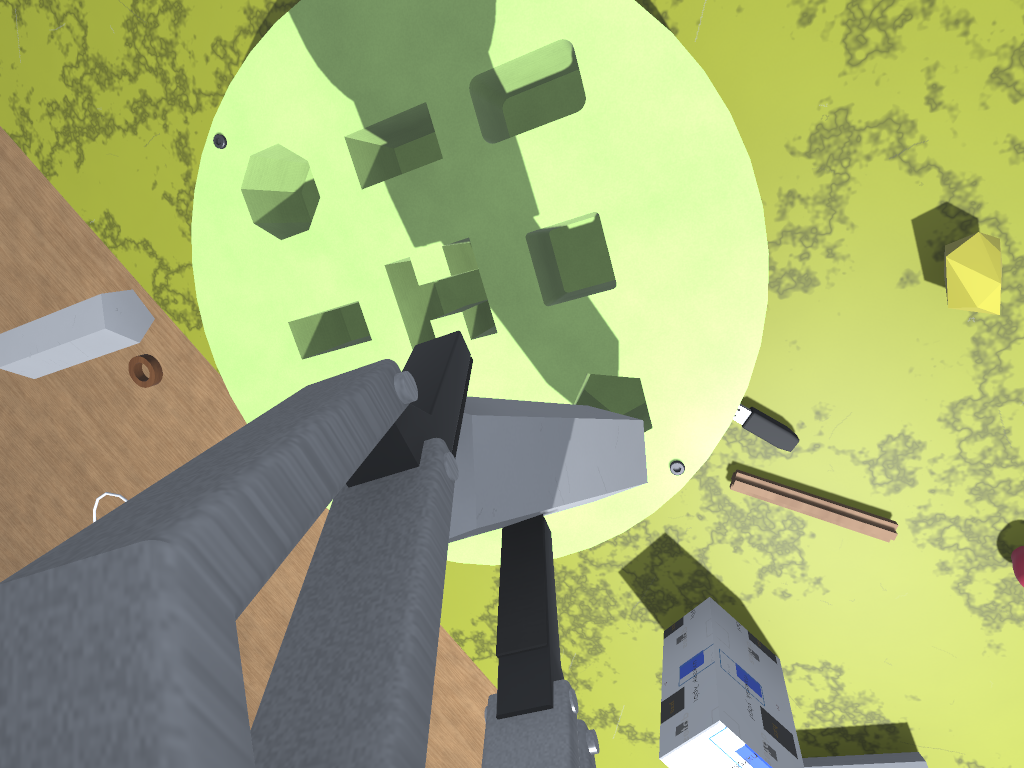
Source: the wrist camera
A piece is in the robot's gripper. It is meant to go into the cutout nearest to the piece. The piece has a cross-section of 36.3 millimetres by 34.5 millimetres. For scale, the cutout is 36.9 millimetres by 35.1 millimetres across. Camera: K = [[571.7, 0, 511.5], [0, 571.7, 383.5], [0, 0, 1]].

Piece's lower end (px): (605, 452)
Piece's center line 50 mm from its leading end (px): (542, 459)
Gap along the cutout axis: 38.7 mm

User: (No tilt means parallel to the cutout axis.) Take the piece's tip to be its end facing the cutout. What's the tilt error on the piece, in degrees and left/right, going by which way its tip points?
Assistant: 20° right

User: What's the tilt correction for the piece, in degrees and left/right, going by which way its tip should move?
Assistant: 20° left

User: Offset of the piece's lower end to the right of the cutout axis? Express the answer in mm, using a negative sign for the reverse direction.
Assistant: +3.3

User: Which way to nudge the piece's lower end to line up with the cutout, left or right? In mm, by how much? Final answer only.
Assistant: Left, 3.3 mm

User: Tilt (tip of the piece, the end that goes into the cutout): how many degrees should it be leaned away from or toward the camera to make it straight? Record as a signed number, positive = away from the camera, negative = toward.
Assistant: -14°

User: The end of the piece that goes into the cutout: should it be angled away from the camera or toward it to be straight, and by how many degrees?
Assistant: Toward the camera, 14°

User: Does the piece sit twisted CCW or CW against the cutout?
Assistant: It sits twisted 5° CW.

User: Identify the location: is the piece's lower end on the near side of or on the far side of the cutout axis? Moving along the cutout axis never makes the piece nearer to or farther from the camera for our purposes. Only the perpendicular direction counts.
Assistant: Far side

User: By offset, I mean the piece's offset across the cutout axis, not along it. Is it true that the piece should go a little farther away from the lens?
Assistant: No
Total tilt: 24°
